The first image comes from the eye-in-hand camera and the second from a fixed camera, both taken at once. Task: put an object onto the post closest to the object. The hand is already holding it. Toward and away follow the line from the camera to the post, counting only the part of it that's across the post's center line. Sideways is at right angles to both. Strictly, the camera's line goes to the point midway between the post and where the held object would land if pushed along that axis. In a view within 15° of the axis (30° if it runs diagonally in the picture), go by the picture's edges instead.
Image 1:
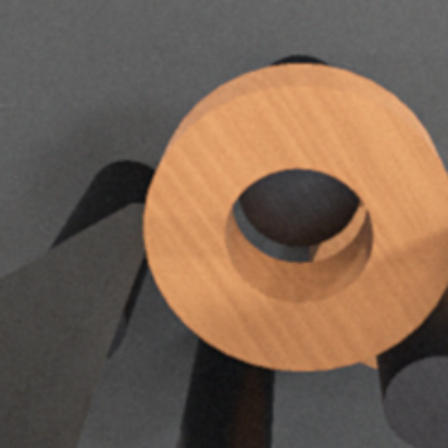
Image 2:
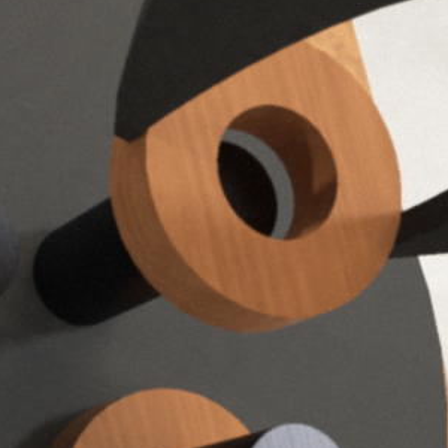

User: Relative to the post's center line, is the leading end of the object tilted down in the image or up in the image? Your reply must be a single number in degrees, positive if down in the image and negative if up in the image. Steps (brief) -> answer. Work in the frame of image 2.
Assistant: Leading end at [236, 194]
10 mm back along its center line: [265, 178]
If it were straight, that would be at [265, 178]
The difference has a component of 0.1 px down in the image
At about 5.89 px/mm, that's 0.1 / 5.89 = 0.0 mm
Its tail end leans asin(0.0 / 10) = 0° that way
=> 0
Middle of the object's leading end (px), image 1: [298, 202]
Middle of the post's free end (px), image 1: [299, 191]
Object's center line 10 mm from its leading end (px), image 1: [298, 226]
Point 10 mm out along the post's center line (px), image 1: [299, 214]
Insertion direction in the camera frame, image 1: [0.10, -0.34, 0.94]
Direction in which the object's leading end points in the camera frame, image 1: [0.10, -0.34, 0.93]
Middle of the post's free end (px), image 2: [224, 199]
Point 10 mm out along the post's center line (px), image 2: [253, 184]
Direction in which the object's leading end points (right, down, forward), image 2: [-0.39, 0.17, 0.90]
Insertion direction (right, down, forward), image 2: [-0.39, 0.17, 0.90]
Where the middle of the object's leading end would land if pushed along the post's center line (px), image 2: [223, 200]
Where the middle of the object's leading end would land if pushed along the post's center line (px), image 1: [298, 192]
